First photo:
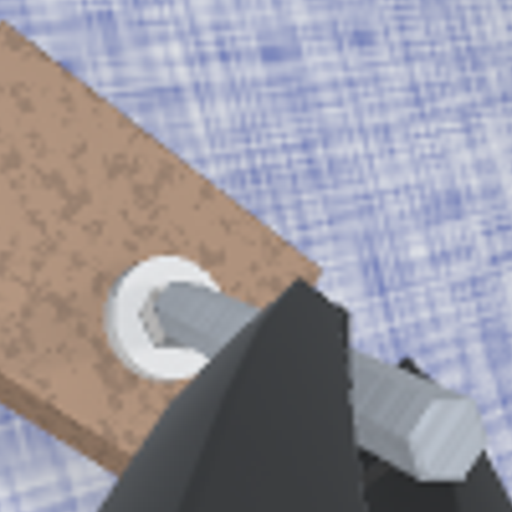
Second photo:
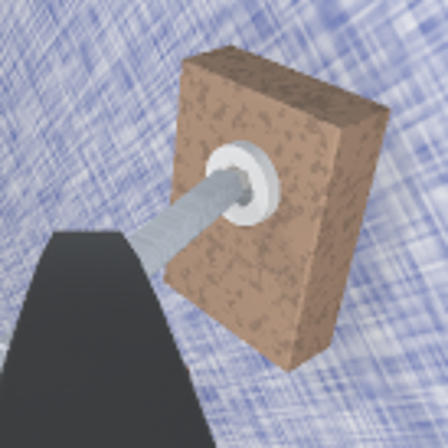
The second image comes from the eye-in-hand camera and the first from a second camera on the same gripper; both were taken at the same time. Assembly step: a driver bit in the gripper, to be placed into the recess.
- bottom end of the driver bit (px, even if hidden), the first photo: (180, 307)
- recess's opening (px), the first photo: (172, 317)
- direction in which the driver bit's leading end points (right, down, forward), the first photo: [-0.44, -0.17, 0.88]
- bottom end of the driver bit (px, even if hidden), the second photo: (226, 186)
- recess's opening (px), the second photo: (235, 186)
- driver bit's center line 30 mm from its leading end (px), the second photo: (160, 241)
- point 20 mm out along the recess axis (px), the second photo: (169, 215)
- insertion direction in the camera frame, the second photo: [0.81, -0.34, 0.48]
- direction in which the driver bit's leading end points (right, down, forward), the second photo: [0.58, -0.42, 0.70]
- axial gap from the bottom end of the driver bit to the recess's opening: 0.14 cm
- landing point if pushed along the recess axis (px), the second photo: (231, 184)
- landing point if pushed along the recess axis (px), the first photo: (176, 308)

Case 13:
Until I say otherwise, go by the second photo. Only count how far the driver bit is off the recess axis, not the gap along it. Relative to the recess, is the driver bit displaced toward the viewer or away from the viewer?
Away from the viewer

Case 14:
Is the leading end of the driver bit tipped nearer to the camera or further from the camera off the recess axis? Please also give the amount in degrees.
further, 16°

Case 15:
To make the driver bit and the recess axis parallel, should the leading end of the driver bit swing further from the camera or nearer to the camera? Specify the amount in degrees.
nearer, 16°

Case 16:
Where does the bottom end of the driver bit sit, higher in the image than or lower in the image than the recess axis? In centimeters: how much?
higher, 0.09 cm

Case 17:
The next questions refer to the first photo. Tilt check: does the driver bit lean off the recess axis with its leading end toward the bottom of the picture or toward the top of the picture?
up

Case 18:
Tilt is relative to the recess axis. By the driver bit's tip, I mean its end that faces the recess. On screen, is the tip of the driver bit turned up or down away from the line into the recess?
up
